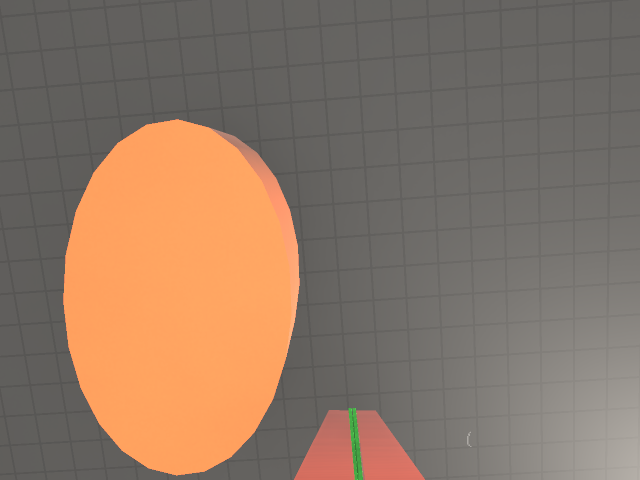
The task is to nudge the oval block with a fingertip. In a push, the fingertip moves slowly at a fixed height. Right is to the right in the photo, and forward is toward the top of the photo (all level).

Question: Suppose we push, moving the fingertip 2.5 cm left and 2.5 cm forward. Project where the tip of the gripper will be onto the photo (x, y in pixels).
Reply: (258, 335)

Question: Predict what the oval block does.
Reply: It slides along with almost no turn.
